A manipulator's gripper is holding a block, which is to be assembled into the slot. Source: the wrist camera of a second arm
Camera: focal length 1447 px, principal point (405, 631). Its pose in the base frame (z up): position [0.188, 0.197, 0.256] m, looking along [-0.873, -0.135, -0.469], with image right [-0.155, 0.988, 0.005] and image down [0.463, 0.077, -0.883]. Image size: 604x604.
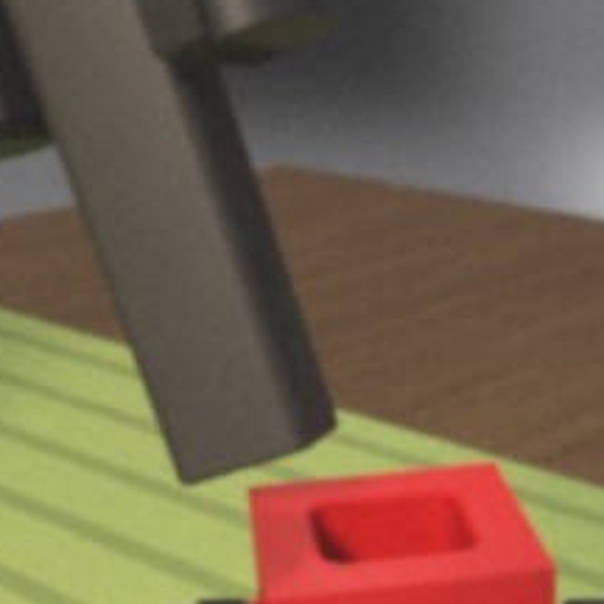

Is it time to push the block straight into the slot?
No. Swing the block's tail end 15° right and 15° closer to the camera, pivoting on its tip. Turn it 18° counterclockwise, as seen from its tail end. Shift the block 12 mm right and 2 mm closer to the camera. Then slide it straight in.
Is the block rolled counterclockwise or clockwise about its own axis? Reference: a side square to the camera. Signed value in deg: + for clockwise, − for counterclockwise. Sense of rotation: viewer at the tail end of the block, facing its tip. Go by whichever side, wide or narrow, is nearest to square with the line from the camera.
19
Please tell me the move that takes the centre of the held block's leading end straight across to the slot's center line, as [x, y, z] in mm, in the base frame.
[-0.9, 12.5, 0.6]
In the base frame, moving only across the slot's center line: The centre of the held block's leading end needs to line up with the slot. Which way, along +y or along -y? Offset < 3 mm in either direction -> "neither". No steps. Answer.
+y
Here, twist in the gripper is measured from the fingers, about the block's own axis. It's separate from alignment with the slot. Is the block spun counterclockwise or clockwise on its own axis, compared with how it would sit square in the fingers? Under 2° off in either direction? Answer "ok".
Counterclockwise
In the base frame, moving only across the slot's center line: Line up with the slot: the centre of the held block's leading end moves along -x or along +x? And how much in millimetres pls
-x, 1 mm
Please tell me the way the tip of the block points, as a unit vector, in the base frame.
[0.17, 0.35, -0.92]
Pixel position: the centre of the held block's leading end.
(262, 457)
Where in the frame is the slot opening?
(391, 524)
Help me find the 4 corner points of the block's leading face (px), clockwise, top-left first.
(181, 489), (223, 462), (339, 427), (306, 450)
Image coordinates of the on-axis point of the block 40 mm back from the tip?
(120, 51)
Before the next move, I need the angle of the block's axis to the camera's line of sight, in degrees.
85°
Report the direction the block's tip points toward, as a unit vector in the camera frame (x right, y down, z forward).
[0.31, 0.92, 0.24]
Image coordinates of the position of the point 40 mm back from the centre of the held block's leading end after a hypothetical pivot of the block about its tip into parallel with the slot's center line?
(221, 26)
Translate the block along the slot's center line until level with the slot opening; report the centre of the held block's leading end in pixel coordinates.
(269, 524)
